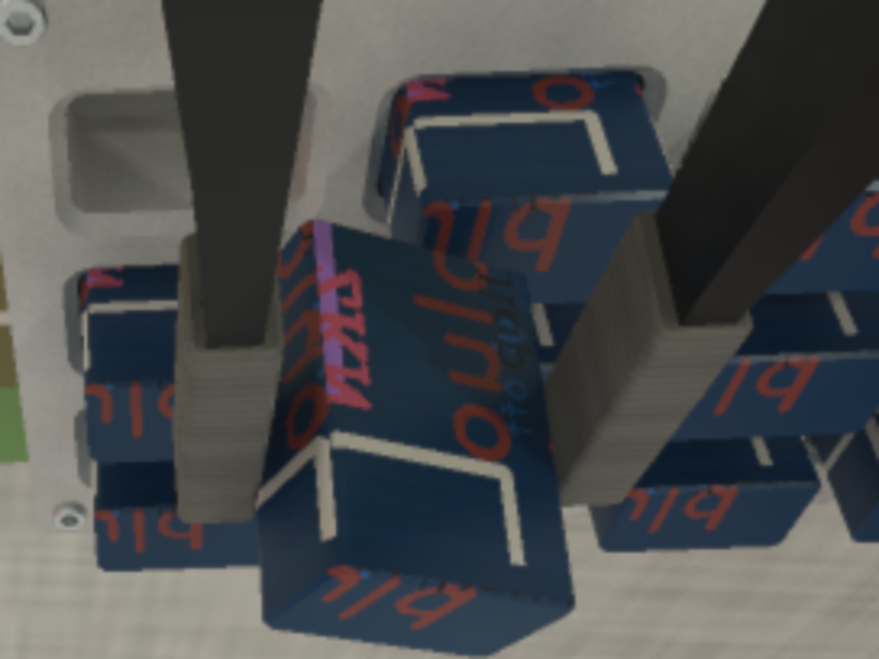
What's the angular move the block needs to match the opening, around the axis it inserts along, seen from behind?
23 degrees counterclockwise
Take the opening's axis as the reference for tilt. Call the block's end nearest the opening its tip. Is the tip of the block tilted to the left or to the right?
The tip is tilted to the right.
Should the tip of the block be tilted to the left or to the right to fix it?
The tip should be tilted to the left.
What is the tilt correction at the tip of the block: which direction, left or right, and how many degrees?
Left, 3°
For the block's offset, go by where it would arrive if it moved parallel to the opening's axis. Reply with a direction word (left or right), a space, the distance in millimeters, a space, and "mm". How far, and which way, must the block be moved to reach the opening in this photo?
left 20 mm
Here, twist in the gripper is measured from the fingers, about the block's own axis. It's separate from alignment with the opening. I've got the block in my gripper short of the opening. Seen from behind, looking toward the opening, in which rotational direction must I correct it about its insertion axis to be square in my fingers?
Counter-clockwise
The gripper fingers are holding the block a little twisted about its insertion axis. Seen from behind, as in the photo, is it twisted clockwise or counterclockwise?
Clockwise
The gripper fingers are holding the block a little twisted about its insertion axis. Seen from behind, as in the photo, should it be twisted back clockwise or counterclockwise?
Counterclockwise
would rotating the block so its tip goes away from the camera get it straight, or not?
yes
